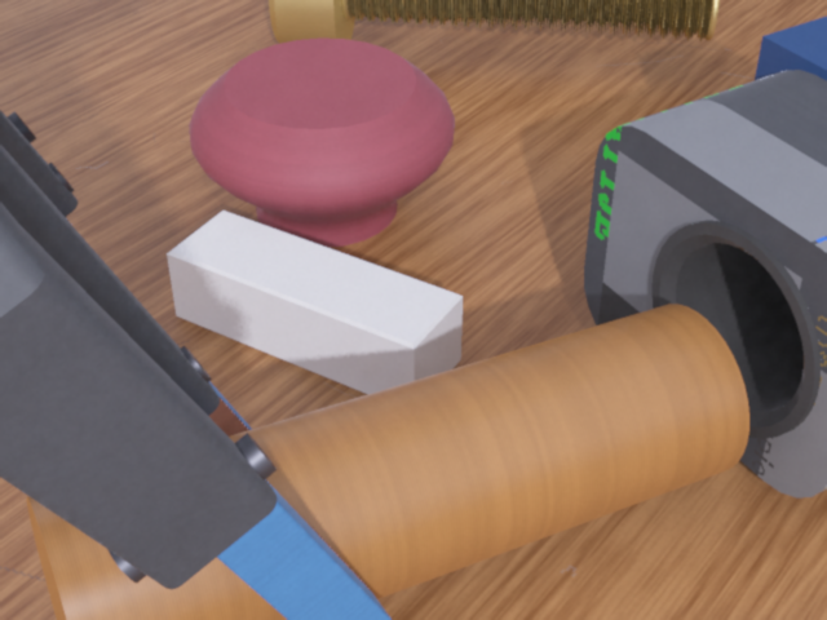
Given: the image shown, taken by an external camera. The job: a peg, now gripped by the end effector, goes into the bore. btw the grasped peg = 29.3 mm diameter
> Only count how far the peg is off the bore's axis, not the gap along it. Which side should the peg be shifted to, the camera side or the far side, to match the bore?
The camera side, 7.1 mm.

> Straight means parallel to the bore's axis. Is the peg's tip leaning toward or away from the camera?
It's leaning toward the camera.

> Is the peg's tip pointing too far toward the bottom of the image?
Yes

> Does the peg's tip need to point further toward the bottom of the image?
No

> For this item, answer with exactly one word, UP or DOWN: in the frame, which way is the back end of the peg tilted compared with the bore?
UP

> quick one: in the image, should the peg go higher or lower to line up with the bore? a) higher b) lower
a

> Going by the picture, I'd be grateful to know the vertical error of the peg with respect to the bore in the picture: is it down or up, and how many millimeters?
Down, 6.1 mm
